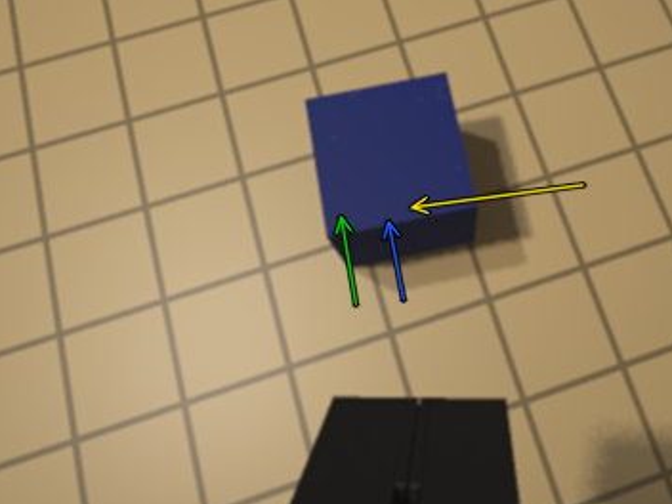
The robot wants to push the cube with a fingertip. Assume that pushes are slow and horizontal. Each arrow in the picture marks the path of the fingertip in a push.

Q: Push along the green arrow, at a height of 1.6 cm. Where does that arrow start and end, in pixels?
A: From (356, 304) to (341, 217)

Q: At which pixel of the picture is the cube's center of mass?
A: (395, 174)

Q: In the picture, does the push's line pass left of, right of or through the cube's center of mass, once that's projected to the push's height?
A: Left of it

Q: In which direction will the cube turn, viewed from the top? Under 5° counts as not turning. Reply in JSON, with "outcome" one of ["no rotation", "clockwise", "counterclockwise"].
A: {"outcome": "clockwise"}
